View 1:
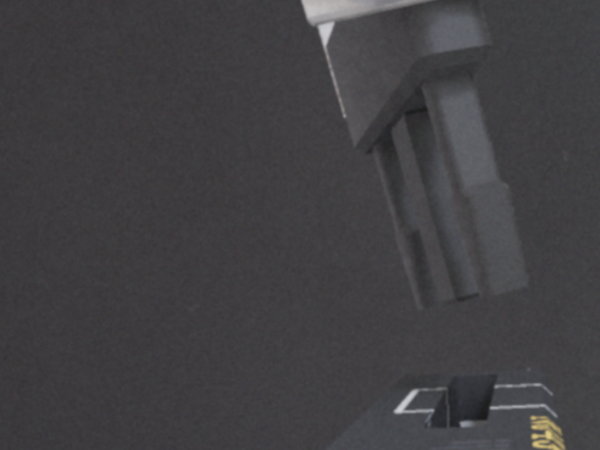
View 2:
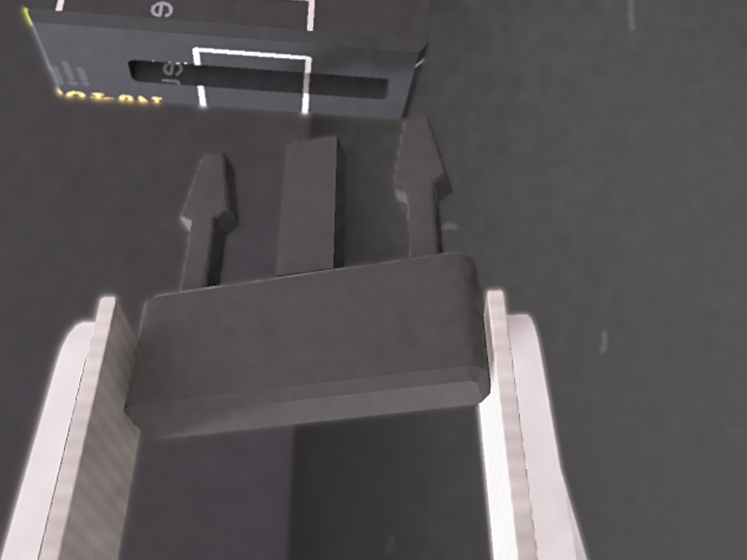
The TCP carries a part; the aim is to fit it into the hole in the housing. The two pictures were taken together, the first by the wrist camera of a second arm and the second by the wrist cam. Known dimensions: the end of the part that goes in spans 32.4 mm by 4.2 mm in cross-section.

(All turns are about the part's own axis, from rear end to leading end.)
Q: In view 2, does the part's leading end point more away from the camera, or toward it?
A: away
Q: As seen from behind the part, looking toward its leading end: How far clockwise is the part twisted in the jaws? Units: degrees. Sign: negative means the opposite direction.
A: -13
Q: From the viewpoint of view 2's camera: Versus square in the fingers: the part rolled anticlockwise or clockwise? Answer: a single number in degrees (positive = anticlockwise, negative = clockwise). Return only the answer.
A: 13
